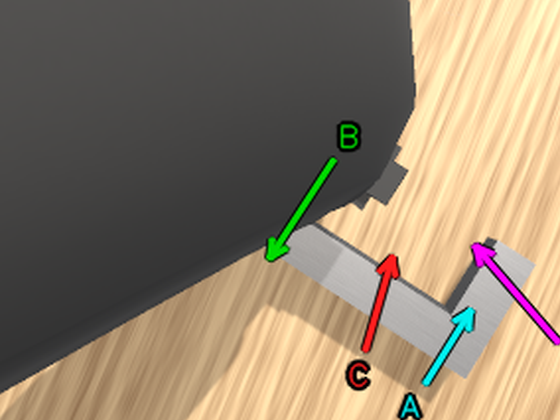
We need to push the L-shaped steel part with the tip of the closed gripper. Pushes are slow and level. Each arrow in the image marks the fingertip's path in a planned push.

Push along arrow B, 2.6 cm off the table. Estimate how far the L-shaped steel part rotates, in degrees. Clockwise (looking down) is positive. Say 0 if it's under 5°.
-22
